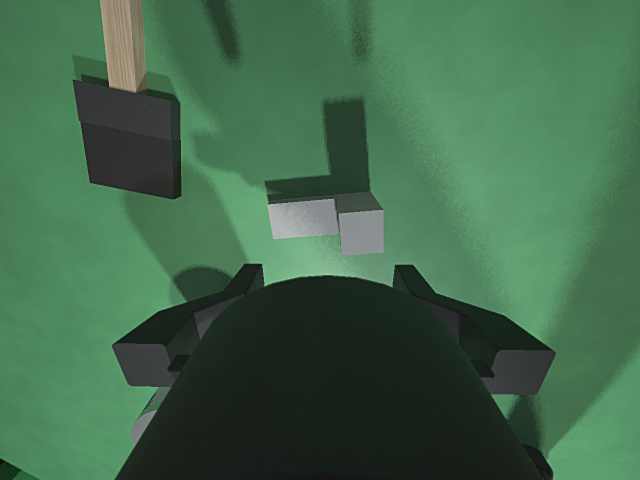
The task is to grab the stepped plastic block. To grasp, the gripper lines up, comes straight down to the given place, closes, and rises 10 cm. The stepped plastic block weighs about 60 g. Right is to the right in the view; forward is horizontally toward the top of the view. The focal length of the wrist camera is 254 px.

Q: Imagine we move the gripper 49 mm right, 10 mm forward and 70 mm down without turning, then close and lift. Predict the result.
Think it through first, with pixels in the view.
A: Open fingertips: (347, 216) and (438, 216)
Their height above the table: 22 mm
Way in: a finger hits the stepped plastic block at (350, 222).
Answer: A finger hits the stepped plastic block on the way in.

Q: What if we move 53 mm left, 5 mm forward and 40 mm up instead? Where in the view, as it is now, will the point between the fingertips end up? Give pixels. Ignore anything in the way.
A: (187, 315)

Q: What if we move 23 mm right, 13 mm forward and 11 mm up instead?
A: (378, 262)
